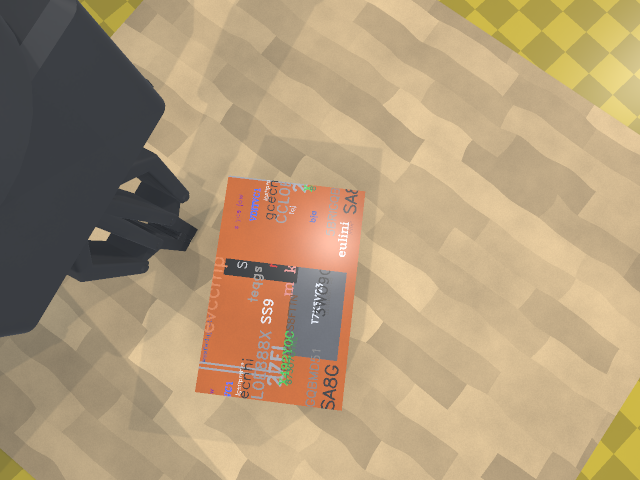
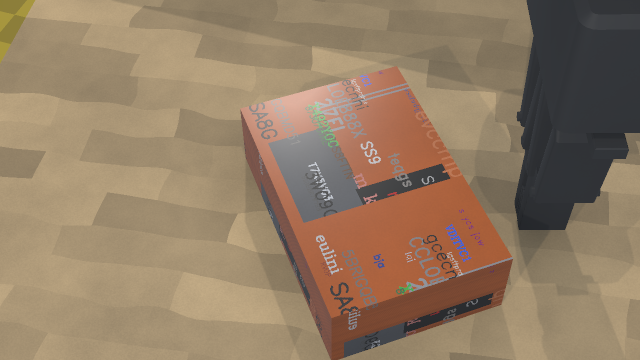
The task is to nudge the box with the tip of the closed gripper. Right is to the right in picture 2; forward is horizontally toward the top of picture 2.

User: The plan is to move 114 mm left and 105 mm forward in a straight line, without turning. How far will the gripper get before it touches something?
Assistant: About 46 mm
